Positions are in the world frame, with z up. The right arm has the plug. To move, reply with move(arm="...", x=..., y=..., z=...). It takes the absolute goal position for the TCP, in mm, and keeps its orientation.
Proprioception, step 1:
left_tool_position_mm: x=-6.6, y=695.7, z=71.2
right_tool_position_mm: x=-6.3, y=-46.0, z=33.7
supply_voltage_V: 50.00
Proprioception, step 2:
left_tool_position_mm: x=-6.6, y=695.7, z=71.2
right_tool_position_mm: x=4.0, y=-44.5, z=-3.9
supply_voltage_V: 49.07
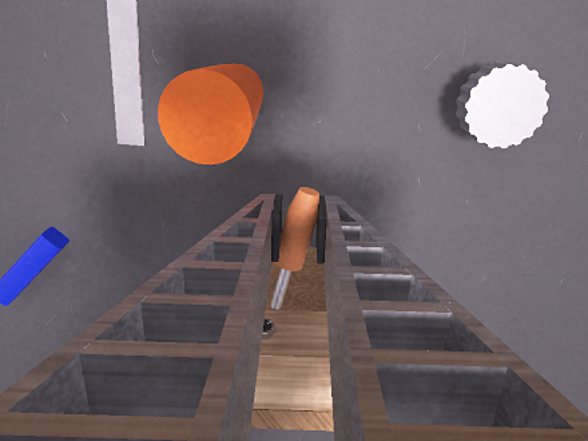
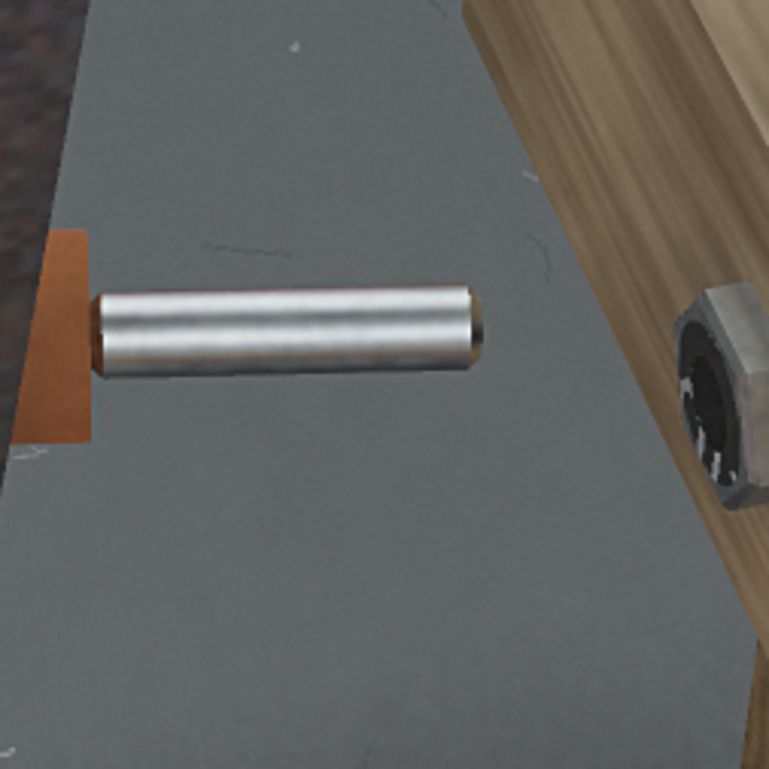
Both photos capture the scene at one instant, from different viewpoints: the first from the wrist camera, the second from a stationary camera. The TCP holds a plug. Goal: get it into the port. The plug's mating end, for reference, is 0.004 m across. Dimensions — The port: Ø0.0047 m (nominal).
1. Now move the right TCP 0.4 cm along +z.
move(arm="right", x=4.0, y=-44.5, z=0.1)
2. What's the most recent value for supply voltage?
49.07 V
